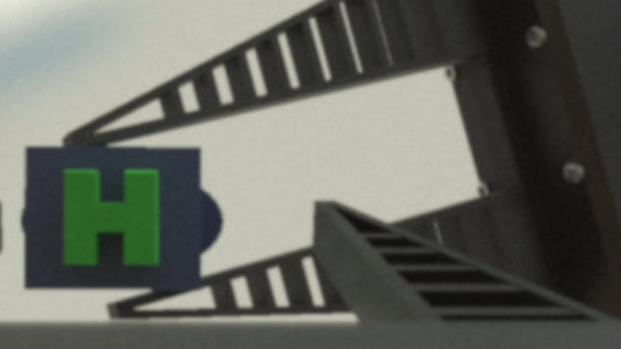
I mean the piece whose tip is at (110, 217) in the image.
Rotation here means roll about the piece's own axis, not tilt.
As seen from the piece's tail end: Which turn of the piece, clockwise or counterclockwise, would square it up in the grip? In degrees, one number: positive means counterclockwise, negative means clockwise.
-15

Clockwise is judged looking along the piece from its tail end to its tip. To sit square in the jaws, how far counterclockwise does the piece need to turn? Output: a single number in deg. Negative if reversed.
-15

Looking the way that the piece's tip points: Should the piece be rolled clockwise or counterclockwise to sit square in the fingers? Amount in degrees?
15° clockwise
